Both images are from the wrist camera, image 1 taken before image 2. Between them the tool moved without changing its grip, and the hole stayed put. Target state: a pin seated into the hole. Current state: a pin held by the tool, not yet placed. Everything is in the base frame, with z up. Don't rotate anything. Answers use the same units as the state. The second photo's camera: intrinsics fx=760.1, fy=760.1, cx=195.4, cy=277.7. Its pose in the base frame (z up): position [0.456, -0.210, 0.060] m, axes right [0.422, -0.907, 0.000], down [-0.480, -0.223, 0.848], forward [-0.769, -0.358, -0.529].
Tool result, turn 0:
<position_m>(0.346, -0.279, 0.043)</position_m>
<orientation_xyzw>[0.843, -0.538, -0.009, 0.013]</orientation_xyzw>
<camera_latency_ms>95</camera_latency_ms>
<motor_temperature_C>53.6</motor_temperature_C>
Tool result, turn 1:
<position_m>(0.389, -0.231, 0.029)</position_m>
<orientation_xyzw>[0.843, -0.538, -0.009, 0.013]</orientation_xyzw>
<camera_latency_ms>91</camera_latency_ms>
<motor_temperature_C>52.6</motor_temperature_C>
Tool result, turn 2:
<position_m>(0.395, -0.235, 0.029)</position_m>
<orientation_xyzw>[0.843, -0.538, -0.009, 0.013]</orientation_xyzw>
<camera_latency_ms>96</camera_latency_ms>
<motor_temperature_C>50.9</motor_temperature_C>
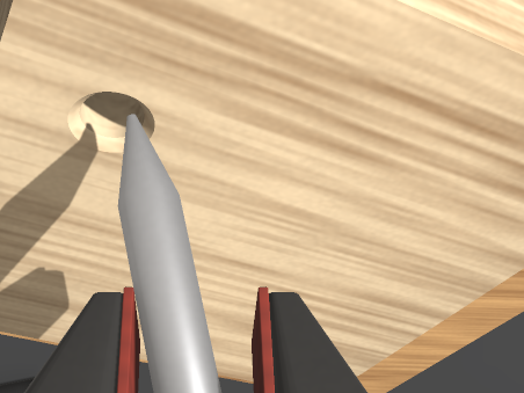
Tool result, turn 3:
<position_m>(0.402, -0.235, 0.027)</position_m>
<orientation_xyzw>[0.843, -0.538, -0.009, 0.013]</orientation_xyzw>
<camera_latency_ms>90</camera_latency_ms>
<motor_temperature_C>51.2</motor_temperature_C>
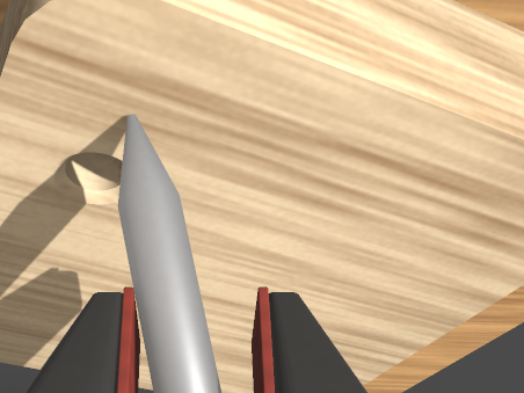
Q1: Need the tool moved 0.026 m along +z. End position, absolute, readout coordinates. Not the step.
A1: (0.402, -0.235, 0.053)
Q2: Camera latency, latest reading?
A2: 90 ms
